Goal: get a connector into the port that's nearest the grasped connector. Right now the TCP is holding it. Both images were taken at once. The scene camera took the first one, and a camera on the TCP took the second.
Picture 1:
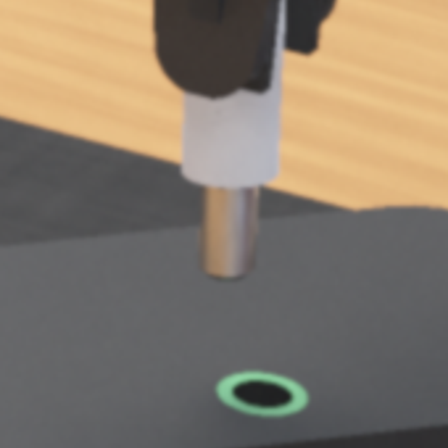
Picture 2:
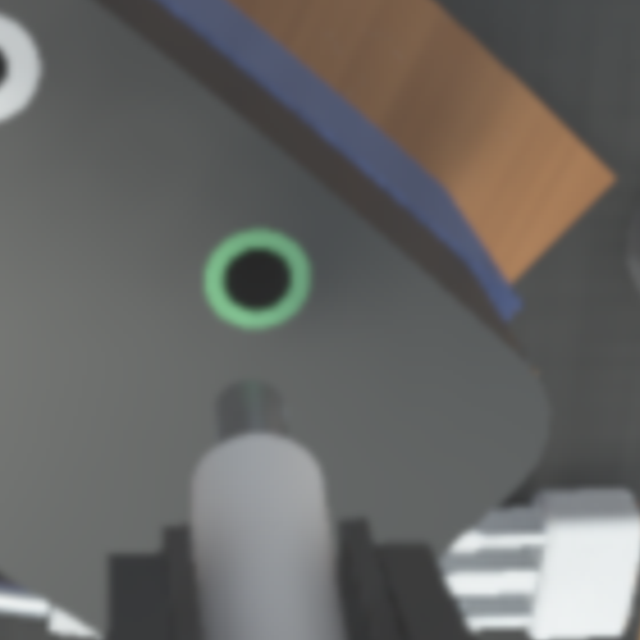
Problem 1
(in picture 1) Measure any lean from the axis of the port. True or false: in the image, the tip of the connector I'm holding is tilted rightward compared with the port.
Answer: True
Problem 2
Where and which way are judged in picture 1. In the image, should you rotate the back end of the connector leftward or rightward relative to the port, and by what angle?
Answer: Rightward, 4°
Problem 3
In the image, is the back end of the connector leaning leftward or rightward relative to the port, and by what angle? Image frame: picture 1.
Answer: Leftward, 4°
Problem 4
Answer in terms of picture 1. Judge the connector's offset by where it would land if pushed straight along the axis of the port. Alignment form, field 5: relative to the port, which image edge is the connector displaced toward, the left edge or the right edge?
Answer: Left edge
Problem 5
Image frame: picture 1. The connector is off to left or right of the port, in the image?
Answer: Left
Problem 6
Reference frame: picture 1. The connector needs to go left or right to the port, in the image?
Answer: Right
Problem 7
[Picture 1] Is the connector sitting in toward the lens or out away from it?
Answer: out
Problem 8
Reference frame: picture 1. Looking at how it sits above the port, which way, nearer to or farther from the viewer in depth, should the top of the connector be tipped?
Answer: Toward the viewer
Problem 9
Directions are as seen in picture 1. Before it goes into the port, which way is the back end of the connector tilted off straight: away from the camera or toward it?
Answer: The back end is tilted 4° away from the camera.
